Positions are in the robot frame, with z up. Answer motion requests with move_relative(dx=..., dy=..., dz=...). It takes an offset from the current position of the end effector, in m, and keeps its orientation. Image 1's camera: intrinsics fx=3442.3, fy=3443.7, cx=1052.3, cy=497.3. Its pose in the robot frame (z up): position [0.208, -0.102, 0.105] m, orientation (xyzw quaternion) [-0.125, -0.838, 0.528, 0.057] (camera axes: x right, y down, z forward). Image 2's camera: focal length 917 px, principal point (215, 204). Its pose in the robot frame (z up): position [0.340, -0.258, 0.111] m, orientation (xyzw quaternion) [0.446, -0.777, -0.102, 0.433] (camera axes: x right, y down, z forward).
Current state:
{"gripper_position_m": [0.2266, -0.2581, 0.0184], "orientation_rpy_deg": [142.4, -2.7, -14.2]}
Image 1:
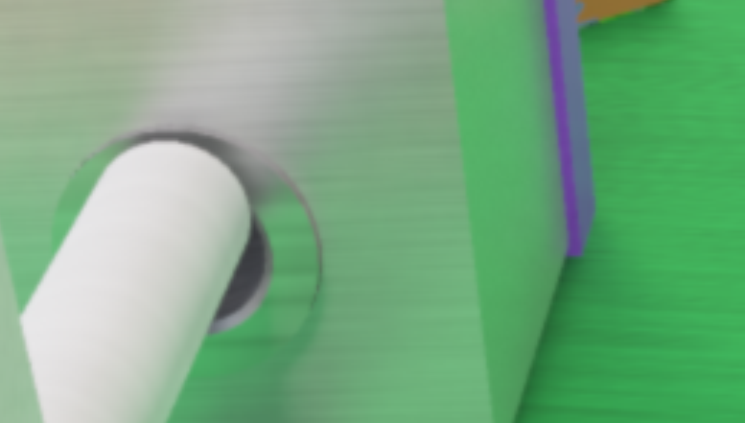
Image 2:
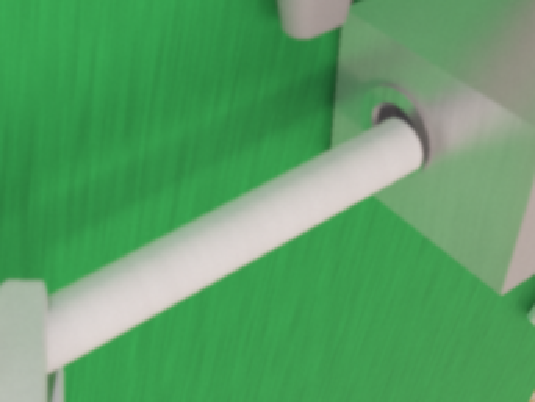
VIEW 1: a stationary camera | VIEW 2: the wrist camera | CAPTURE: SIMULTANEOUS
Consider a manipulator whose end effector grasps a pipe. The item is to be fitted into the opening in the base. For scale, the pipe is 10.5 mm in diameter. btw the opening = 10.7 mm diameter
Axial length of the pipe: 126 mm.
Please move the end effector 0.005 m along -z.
move_relative(dx=0.0000, dy=0.0000, dz=-0.0050)
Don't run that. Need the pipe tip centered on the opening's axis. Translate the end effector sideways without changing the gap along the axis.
move_relative(dx=0.0000, dy=0.0000, dz=-0.0037)
